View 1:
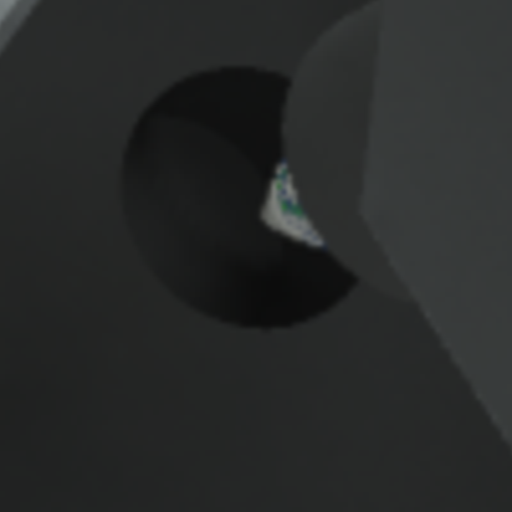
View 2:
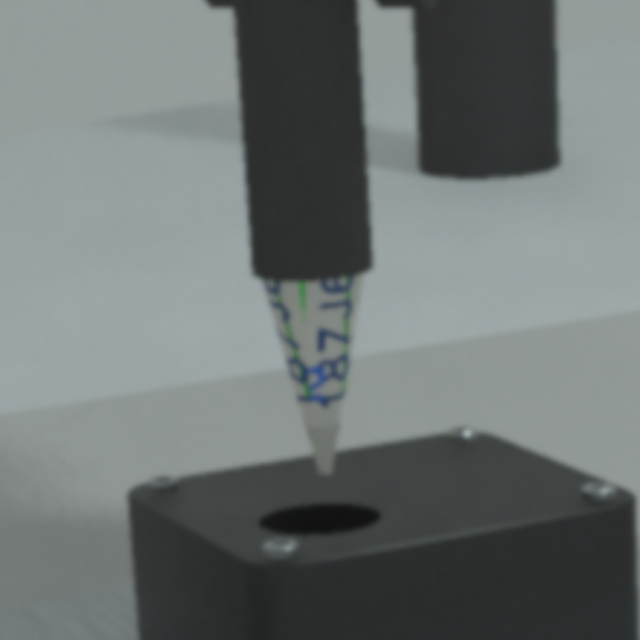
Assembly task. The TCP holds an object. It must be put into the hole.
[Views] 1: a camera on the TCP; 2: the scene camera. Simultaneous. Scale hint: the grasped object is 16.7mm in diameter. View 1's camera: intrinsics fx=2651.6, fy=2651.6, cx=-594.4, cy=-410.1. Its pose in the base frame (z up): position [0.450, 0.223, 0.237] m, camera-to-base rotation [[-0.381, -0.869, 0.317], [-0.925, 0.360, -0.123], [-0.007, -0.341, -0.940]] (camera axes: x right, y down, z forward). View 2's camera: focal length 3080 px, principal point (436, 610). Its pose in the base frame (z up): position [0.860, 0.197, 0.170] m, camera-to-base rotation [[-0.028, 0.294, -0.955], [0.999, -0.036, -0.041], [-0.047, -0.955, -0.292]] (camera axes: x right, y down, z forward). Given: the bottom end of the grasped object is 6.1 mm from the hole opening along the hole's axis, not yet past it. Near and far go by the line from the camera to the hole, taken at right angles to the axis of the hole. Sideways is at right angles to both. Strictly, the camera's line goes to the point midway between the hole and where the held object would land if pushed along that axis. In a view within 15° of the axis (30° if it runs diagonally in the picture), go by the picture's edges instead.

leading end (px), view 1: (276, 214)
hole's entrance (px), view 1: (250, 195)
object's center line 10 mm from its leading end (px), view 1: (327, 194)
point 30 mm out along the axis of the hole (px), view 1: (407, 127)
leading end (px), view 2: (325, 473)
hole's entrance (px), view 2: (320, 519)
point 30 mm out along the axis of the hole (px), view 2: (307, 305)
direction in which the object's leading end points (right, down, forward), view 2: [0.05, 0.96, 0.29]
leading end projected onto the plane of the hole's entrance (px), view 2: (328, 515)
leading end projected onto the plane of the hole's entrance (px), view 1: (248, 225)
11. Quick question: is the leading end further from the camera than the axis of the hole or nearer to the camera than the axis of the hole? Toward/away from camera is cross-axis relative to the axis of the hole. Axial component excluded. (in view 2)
further
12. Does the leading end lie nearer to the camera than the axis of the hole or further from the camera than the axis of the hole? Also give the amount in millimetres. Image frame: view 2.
1.6 mm further
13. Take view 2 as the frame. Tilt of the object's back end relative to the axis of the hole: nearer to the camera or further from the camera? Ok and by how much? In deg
0°
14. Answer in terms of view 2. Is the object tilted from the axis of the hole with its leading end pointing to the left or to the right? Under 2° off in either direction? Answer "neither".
neither
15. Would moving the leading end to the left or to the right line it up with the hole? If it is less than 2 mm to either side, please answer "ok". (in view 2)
ok
